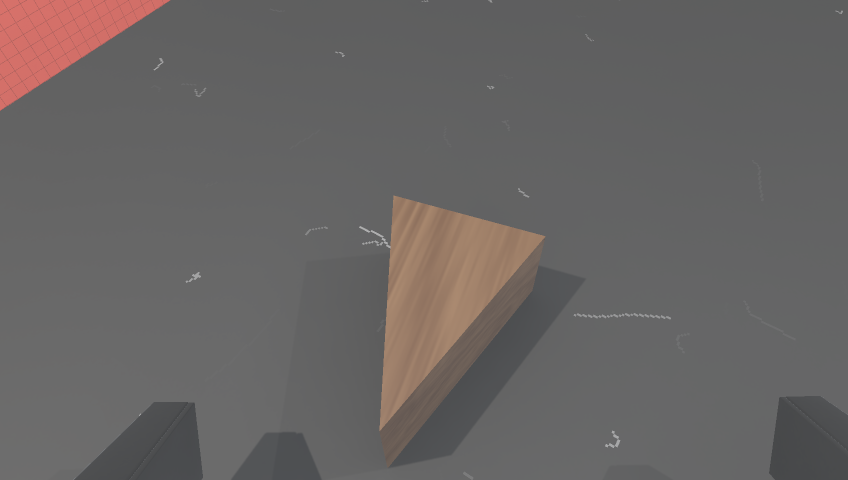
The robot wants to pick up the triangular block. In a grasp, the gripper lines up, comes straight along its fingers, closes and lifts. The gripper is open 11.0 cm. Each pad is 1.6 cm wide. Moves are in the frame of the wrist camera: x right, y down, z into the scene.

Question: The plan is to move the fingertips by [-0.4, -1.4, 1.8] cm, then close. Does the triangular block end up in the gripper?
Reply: Yes

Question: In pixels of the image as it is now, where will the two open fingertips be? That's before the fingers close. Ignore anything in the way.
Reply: [212, 349] and [709, 344]

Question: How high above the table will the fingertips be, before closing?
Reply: 1.5 cm
